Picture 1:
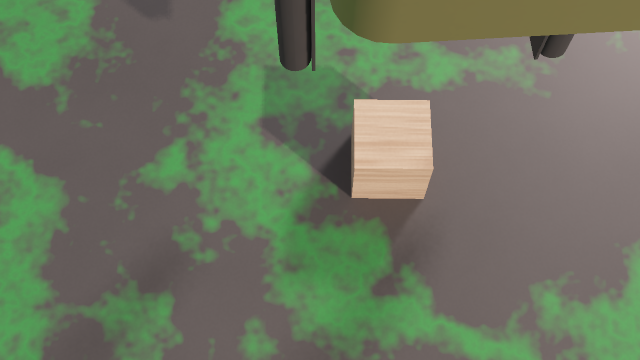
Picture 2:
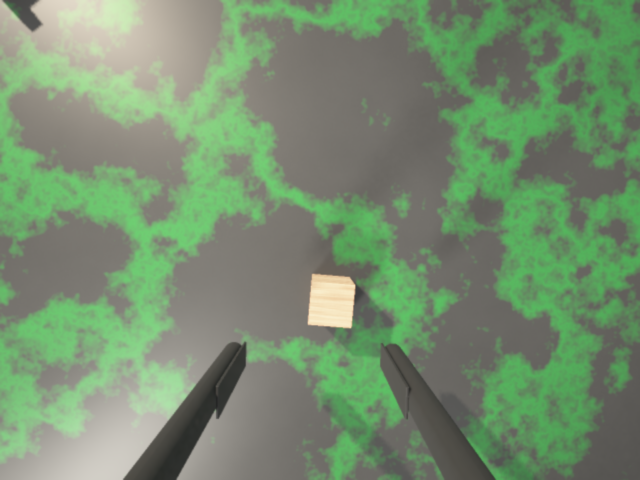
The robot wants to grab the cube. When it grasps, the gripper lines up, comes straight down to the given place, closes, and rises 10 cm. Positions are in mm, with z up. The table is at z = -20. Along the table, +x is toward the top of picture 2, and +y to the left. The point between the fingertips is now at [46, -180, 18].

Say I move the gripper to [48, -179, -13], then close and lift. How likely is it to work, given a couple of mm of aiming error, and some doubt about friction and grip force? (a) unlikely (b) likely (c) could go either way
a

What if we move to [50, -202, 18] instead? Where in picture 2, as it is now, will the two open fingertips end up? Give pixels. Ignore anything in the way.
[296, 345] and [429, 346]

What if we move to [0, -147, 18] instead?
[176, 453] and [309, 453]

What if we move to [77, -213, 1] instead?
[320, 278] and [437, 279]

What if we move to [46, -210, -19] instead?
[314, 323] and [415, 324]
